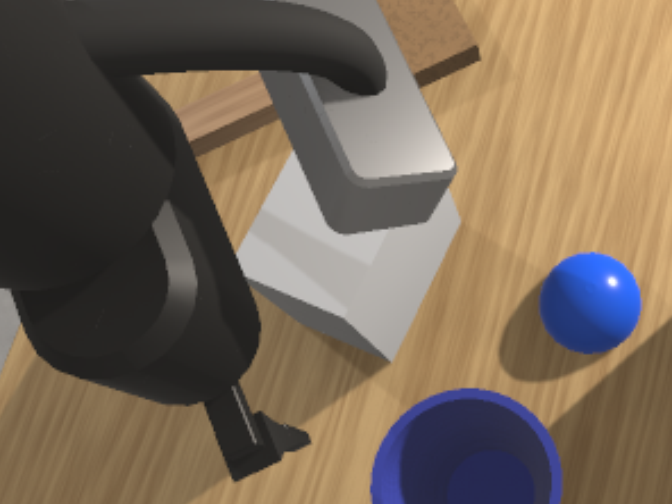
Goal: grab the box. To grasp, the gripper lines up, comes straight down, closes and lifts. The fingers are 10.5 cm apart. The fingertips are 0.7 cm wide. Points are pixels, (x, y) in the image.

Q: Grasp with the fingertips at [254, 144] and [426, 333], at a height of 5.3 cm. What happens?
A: It's held firmly, and lifts cleanly.
